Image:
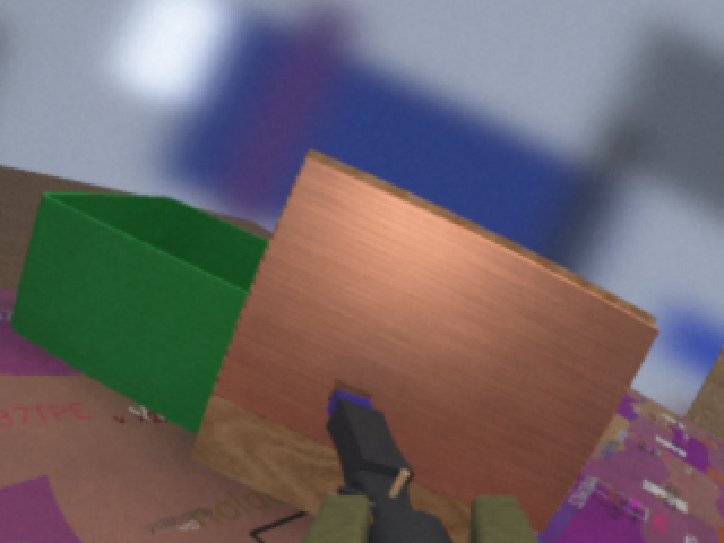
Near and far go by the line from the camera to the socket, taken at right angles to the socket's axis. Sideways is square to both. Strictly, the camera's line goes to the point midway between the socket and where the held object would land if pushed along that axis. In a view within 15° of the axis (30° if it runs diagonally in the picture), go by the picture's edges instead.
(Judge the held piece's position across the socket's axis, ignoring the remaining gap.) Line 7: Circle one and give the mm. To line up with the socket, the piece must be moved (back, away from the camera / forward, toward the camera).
Back, away from the camera, 1 mm
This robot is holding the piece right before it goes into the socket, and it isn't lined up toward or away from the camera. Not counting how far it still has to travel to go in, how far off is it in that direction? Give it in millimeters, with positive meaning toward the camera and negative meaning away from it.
+1 mm
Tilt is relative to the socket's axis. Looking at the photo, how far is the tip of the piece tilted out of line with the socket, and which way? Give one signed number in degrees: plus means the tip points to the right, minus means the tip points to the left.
-20.0°
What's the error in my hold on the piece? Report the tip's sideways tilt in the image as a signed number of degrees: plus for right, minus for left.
-20.0°
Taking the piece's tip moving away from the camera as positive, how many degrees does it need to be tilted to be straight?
2.5°
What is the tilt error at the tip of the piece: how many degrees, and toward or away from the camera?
2.5° toward the camera
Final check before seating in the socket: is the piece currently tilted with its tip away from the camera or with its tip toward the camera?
It is tilted with its tip 2.5° toward the camera.
